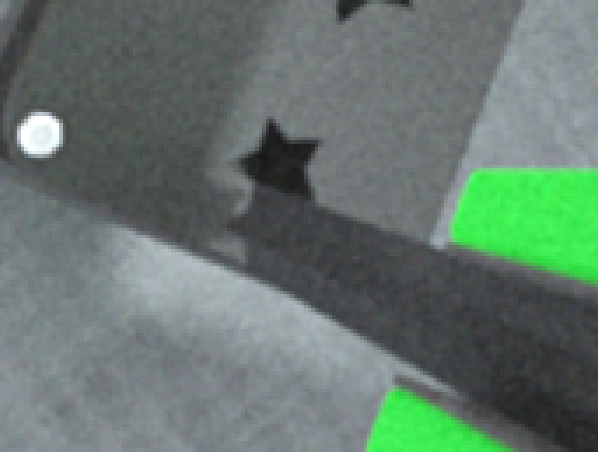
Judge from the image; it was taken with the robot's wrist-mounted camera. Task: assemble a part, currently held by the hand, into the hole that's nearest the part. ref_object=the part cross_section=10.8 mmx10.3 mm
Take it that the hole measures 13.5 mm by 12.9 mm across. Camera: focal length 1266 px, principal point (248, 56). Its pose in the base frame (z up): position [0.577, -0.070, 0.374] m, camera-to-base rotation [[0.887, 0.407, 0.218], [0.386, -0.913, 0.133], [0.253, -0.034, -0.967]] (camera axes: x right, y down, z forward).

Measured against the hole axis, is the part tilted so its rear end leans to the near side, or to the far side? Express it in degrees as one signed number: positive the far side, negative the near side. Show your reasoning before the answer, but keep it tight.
If it were straight, the part would be seen about 21° from end-on
It's seen about 21° from end-on
Its rear end leans 21 - 21 = 0°
Answer: 0

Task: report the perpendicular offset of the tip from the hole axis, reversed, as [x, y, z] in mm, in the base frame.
[4.1, 8.3, -0.3]

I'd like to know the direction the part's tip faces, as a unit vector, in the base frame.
[-0.08, 0.02, -1.00]

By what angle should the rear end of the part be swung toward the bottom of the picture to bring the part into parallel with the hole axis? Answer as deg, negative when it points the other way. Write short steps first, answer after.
Tip at (264, 227)
50 mm back along its center line: (458, 315)
If it were straight, that would be at (465, 304)
The difference has a component of 12.9 px toward the bottom of the picture
At about 12.07 px/mm, that's 12.9 / 12.07 = 1.1 mm
Its rear end leans asin(1.1 / 50) = 1° that way, so its tip points toward the top of the picture
Answer: -1

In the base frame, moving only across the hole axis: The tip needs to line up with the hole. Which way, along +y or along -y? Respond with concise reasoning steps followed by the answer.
Move toward the bottom of the picture ≈ -7.8 mm, along [0.11, -0.99, -0.01]
Move to the far side ≈ 5.0 mm, along [0.99, 0.11, -0.08]
y: -7.8 × -0.99 + 5.0 × 0.11 = 8.3 mm
Answer: +y

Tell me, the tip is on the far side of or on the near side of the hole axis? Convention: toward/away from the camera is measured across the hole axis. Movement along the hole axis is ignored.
near side

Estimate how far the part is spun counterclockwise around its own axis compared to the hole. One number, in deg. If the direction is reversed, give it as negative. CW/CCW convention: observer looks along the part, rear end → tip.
1
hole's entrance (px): (279, 167)
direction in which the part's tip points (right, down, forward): [-0.31, -0.02, 0.95]
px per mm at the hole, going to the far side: 7.0
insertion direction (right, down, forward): [-0.33, 0.00, 0.95]
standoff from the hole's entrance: 14.1 mm
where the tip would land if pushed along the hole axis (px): (228, 213)
